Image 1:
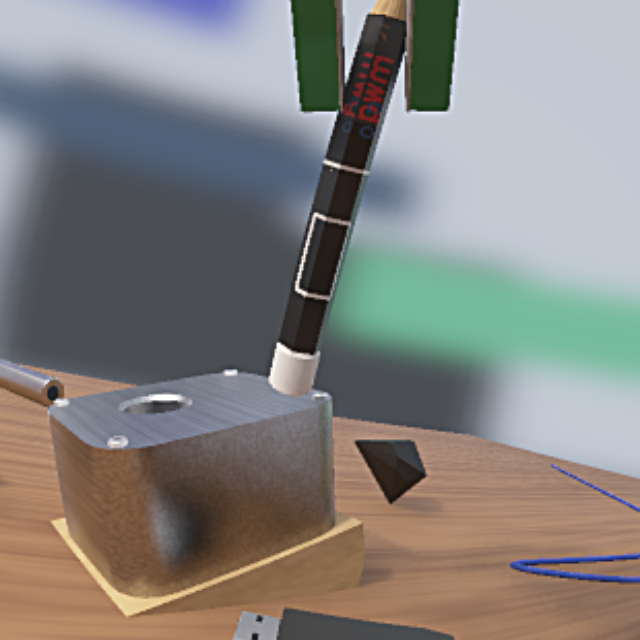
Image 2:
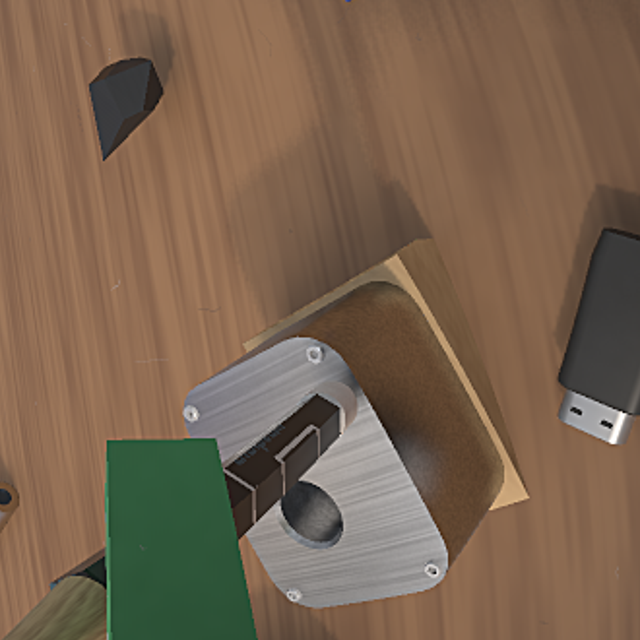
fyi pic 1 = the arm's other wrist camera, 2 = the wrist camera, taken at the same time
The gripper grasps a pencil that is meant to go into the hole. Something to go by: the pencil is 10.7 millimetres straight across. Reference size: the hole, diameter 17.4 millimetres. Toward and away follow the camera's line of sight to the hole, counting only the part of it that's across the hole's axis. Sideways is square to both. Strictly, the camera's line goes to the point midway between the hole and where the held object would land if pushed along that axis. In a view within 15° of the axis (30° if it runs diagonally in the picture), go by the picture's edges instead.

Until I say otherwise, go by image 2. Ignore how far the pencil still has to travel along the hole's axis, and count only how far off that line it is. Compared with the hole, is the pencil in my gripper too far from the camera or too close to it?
It's too close to the camera.
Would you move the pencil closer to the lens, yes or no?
No
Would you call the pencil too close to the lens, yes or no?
Yes
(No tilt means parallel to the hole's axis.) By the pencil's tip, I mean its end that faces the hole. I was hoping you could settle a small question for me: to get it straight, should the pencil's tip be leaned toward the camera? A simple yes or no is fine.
Yes
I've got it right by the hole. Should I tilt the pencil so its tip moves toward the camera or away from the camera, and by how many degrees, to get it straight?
Tip toward the camera, 19°
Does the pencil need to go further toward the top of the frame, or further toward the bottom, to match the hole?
Further toward the bottom
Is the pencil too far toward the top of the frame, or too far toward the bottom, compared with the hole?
Too far toward the top
